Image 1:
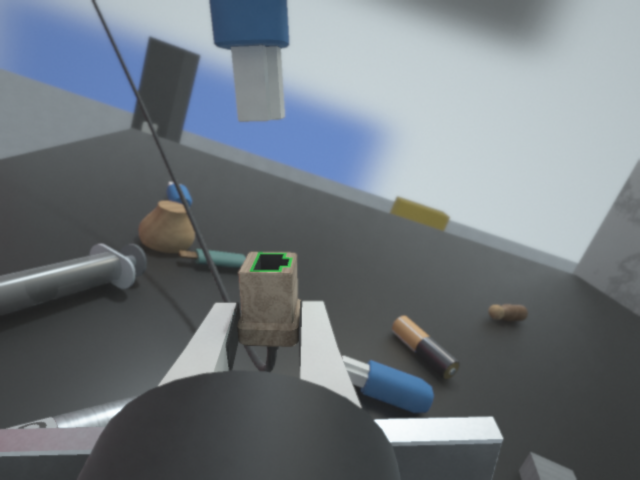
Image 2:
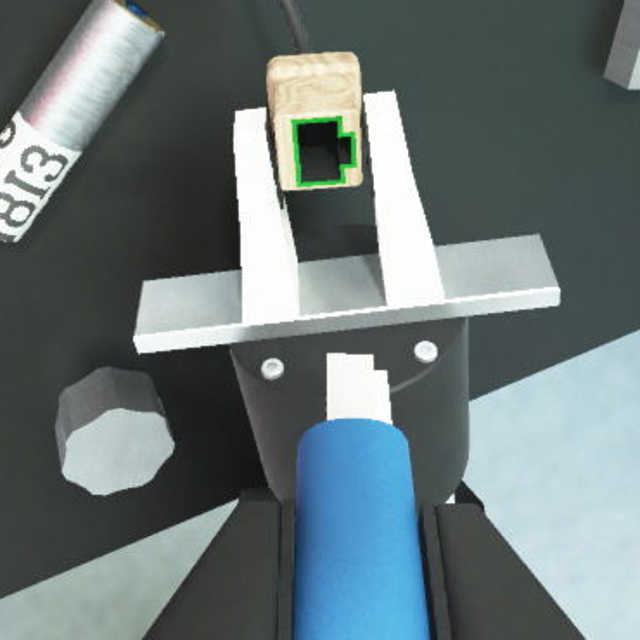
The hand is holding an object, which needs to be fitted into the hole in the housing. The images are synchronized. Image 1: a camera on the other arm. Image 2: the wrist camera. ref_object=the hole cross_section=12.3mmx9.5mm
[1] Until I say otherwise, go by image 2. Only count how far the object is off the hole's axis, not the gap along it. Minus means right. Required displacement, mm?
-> 1.7 mm
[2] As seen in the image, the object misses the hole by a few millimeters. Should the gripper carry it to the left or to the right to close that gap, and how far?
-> To the left, 1.7 mm
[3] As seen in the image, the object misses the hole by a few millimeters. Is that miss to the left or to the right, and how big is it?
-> To the right, 1.7 mm
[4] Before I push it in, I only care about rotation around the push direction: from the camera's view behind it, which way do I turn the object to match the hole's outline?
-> Counterclockwise
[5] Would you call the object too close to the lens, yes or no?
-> No
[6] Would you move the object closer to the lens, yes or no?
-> Yes
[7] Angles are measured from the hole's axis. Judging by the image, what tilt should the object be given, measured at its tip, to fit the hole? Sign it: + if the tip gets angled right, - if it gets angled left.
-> -2.0°
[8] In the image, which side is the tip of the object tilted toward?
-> Right
